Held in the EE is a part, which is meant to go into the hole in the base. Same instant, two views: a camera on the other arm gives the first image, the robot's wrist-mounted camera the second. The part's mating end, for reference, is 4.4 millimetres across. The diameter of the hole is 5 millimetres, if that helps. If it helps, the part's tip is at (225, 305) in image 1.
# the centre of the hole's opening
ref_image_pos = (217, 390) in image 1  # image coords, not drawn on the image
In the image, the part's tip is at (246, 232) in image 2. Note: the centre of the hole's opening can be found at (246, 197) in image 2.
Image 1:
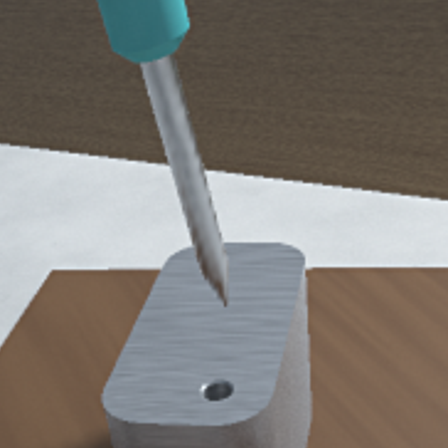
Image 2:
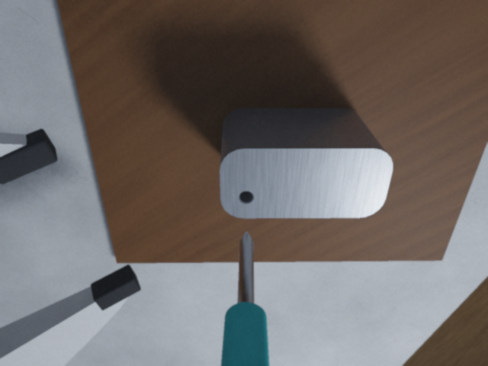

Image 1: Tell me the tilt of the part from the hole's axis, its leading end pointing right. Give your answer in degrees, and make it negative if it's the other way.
7.9

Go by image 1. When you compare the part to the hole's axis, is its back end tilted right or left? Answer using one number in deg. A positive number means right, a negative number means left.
-7.9

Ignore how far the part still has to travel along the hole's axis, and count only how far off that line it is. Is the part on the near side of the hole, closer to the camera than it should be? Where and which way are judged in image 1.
Yes

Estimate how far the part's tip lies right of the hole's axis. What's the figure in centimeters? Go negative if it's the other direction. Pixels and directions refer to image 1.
0.29

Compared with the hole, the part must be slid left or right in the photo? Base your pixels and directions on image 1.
Left
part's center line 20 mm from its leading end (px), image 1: (191, 182)
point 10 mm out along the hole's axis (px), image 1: (210, 339)
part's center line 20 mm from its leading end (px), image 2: (246, 268)
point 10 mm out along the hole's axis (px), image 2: (246, 213)
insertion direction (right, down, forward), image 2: [-0.02, -0.53, 0.85]
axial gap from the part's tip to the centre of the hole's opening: 1.63 cm
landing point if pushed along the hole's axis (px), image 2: (245, 204)
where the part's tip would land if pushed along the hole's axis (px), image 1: (234, 391)

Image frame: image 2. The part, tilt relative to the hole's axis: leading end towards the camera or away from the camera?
away

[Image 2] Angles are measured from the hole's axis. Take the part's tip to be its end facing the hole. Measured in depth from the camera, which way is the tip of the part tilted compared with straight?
Away from the camera

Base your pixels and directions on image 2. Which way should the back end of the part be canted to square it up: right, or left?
It should be canted right.

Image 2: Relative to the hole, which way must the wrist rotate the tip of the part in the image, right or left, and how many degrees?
Left, 1.6 degrees
